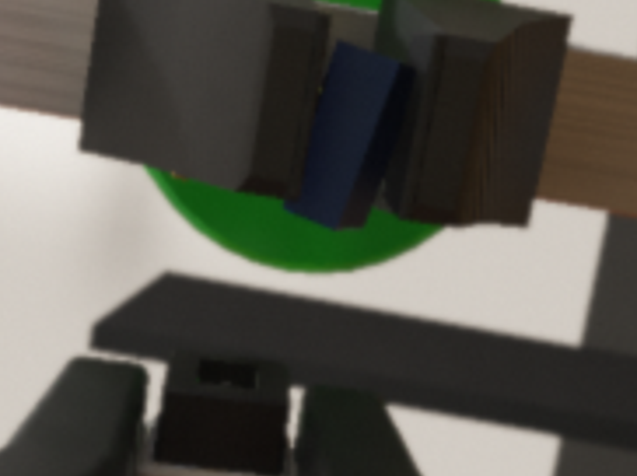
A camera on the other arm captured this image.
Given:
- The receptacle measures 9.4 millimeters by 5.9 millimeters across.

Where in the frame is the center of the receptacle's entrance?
(228, 373)
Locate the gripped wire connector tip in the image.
(323, 220)
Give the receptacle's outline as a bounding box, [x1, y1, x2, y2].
[196, 358, 258, 389]
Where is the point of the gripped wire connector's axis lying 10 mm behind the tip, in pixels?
(361, 117)
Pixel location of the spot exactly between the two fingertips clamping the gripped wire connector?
(365, 118)
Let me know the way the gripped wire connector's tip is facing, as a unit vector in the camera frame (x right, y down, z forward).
[-0.34, 0.92, 0.18]
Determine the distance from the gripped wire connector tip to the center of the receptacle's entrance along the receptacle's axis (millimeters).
16.6
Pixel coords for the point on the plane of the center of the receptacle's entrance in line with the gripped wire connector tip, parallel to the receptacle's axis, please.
(298, 392)
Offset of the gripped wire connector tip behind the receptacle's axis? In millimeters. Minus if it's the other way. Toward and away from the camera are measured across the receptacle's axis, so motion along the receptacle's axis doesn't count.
-3.7
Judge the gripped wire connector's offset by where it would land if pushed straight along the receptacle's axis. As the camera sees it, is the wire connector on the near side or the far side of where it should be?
the near side
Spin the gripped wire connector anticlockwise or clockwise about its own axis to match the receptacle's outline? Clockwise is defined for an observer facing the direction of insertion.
anticlockwise
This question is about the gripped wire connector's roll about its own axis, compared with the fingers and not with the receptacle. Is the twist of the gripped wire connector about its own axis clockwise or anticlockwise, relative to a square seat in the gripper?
clockwise
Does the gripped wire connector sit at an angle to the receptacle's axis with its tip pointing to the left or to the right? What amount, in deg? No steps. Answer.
13° left
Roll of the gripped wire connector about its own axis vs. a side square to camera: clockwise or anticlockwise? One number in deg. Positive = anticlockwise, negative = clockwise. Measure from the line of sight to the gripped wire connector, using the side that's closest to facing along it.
-16
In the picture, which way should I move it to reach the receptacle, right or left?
left
